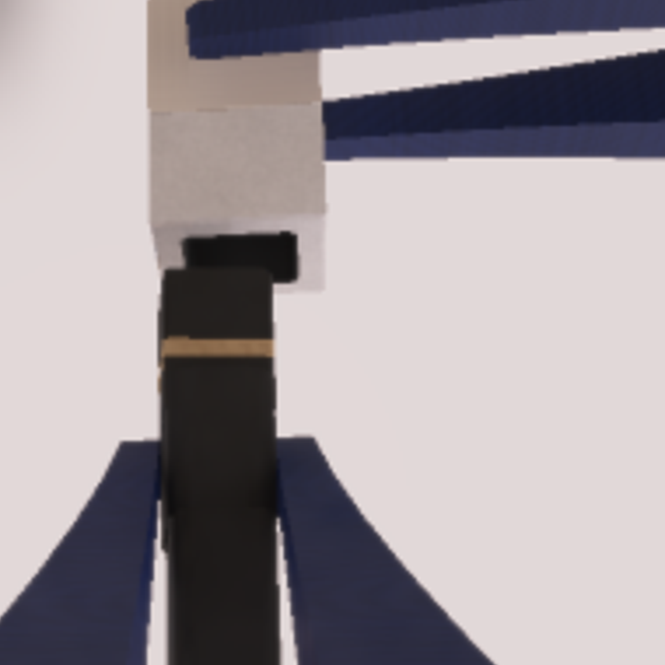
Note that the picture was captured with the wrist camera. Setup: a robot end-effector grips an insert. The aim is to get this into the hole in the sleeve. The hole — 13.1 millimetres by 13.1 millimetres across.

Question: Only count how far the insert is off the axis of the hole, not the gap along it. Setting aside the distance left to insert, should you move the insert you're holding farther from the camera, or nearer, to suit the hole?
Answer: Farther

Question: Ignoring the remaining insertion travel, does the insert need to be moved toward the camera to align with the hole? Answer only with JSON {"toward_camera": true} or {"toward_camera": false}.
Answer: {"toward_camera": false}

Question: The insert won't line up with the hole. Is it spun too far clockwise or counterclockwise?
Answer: It's spun 8° too far clockwise.

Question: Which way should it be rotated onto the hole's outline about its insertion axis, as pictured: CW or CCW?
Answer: CCW

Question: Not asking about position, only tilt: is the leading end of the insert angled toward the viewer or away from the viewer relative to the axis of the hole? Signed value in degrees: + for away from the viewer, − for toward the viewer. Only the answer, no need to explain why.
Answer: -1

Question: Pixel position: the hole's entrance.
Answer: [240, 260]

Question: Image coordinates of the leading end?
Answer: [213, 290]

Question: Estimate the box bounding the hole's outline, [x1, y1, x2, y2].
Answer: [179, 230, 298, 288]

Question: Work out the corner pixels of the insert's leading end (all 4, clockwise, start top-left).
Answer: [165, 267], [269, 268], [258, 311], [160, 311]

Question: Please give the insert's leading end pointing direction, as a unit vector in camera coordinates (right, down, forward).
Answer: [0.00, -0.96, 0.28]

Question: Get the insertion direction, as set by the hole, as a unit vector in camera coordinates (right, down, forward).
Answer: [0.00, -0.96, 0.29]

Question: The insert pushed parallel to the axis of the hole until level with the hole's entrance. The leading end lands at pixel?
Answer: [212, 243]

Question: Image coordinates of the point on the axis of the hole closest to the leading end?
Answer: [242, 307]

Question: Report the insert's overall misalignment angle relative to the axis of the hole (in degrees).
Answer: 1
